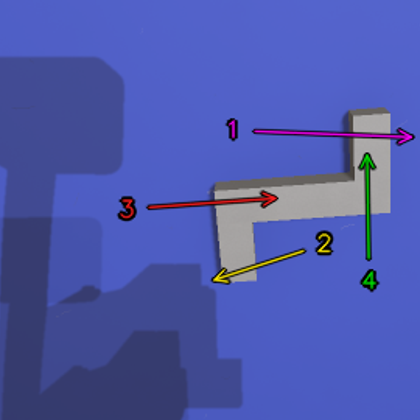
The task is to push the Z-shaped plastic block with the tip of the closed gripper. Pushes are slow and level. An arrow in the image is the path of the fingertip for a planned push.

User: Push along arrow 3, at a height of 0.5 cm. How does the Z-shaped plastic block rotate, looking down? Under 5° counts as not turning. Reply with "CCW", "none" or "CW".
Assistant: none
